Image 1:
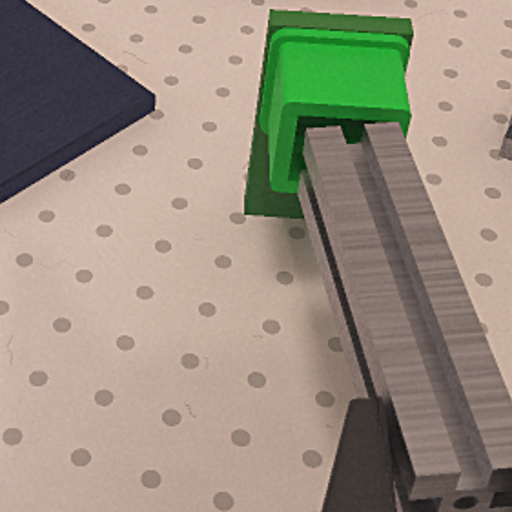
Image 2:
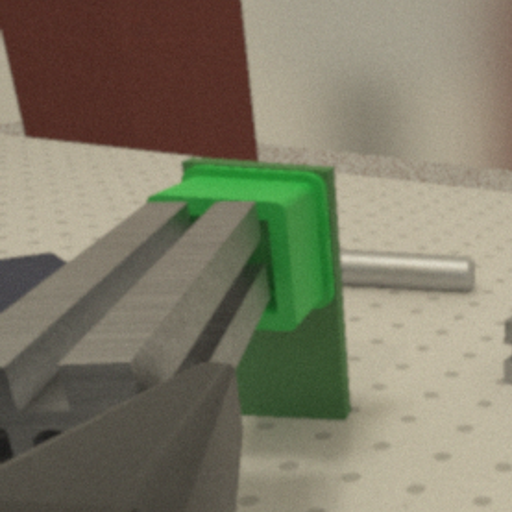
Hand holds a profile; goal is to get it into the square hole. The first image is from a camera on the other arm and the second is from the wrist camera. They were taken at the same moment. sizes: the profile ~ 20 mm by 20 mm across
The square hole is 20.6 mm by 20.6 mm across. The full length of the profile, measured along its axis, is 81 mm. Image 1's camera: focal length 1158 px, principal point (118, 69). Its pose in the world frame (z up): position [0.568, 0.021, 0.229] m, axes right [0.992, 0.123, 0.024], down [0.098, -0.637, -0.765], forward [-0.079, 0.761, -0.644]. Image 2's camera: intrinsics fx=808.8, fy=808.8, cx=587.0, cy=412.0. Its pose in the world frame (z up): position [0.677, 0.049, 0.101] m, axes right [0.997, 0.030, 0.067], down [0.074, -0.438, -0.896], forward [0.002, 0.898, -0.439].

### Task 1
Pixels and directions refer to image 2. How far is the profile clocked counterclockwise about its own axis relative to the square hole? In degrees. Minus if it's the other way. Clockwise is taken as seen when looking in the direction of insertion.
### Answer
2

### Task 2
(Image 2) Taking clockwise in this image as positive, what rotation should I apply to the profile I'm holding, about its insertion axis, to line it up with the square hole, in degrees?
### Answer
+2°

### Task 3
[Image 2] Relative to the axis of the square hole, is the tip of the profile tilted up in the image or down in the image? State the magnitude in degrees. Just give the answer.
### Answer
Up, 1°

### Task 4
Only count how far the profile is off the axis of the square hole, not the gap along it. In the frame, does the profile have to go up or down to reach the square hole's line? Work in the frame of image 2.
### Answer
It has to go down in the frame.

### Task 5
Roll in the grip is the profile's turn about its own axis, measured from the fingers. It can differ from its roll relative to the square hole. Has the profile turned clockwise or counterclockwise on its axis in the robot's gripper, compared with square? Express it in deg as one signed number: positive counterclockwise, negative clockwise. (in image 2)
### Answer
2

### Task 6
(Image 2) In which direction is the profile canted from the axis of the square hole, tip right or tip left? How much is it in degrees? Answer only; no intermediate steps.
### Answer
Left, 10°

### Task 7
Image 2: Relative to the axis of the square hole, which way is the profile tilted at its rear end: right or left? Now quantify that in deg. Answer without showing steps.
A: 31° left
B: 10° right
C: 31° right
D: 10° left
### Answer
B
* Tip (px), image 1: (346, 158)
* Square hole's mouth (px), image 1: (338, 152)
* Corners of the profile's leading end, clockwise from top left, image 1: (306, 128), (398, 121), (385, 186), (297, 193)
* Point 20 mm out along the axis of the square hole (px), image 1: (345, 217)
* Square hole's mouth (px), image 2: (223, 265)
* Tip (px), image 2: (210, 252)
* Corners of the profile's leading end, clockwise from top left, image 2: (146, 202), (255, 201), (270, 297), (167, 300)
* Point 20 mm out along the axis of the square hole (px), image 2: (183, 294)
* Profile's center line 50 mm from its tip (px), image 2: (136, 344)
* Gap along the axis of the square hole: 7 mm
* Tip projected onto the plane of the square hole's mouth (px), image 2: (223, 243)
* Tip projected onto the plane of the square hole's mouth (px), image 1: (344, 136)

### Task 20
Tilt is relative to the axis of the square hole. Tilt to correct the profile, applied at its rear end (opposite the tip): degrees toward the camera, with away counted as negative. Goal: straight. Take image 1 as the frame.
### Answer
2°

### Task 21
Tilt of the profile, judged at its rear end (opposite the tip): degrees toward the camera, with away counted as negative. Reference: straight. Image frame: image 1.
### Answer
-2°

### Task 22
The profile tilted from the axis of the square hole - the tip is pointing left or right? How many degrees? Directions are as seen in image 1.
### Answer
Left, 9°

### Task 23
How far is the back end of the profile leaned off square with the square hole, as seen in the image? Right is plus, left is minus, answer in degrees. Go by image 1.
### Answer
9°
